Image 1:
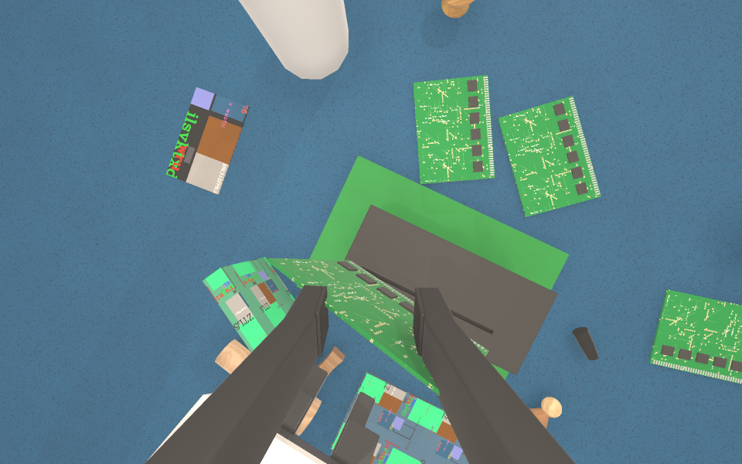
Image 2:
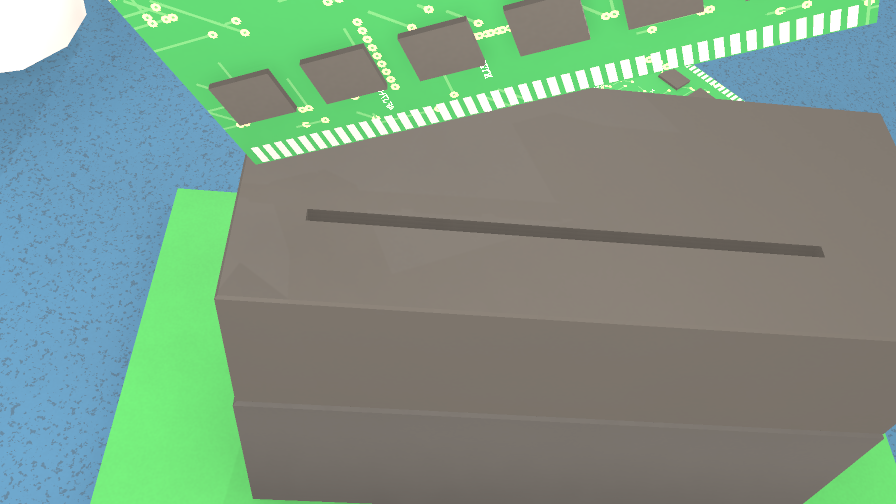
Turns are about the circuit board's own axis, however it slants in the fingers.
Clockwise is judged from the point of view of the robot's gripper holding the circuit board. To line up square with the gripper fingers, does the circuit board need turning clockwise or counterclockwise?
counterclockwise
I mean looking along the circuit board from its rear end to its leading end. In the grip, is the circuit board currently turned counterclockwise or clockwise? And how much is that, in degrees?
27.7° clockwise
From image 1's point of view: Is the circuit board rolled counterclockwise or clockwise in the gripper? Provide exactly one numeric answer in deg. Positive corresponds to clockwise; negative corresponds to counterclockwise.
+27.7
